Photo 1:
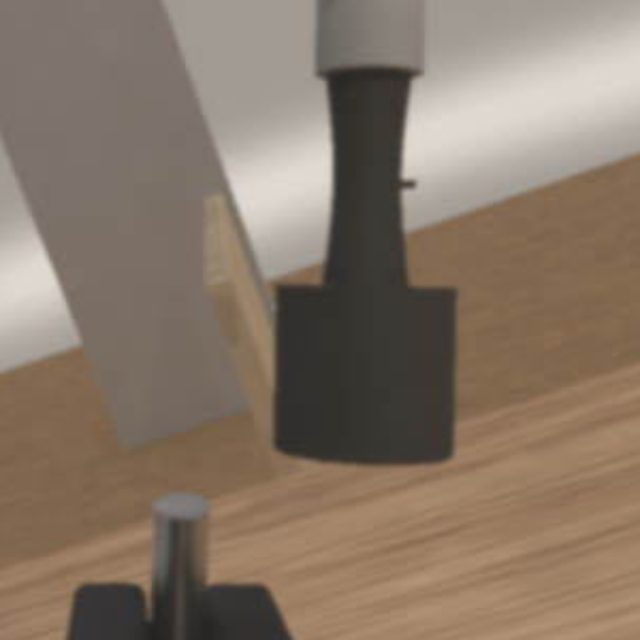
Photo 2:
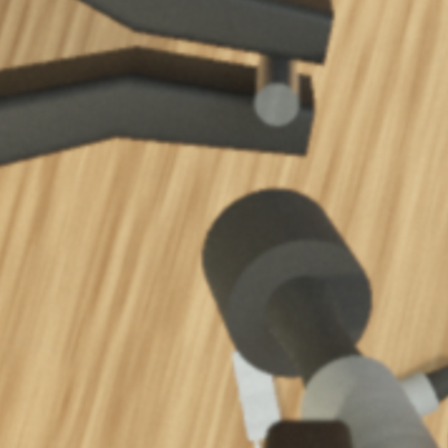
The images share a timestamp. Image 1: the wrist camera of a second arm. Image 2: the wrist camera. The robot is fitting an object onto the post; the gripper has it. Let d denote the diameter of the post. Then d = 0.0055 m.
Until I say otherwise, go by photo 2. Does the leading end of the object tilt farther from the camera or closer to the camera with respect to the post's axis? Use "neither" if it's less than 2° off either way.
closer

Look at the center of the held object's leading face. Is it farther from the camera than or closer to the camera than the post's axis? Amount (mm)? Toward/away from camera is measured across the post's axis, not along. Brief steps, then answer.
Photo 2: leading end at (268, 251), post at (277, 104)
Photo 1: leading end at (362, 452), post at (182, 505)
Let g be the gap along the axis, d the offset away from photo 2's camera, and s the offset to the right in photo 2
s ≈ -0.6 mm
In photo 2 it looks 18.5 mm out along the axis: 0.28 g + 0.96 d + 0.01 s = 18.5
In photo 1 it looks 6.0 mm out along the axis: 0.91 g + 0.11 d + 0.41 s = 6.0
Solving: g = 4.7 mm, d = 17.9 mm
So: 17.9 mm farther

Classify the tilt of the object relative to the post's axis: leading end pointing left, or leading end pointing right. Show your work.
Leading end at (268, 251)
30 mm back along its center line: (331, 368)
If it were straight, that would be at (265, 360)
The difference has a component of 66.5 px right
At about 9.45 px/mm, that's 66.5 / 9.45 = 7.0 mm
Its tail end leans asin(7.0 / 30) = 13° that way, so its leading end points left
So: left
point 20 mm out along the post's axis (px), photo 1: (189, 306)
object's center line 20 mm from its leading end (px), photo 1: (365, 249)
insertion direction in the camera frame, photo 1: [-0.02, 0.97, 0.23]
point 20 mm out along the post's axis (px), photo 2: (276, 154)
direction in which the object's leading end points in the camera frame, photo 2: [-0.26, -0.26, 0.93]
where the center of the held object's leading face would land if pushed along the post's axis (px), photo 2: (269, 237)
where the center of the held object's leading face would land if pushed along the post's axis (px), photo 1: (358, 496)

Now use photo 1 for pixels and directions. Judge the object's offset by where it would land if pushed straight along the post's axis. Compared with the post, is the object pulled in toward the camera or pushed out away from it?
Pushed out

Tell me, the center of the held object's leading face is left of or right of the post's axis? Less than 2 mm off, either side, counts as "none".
right
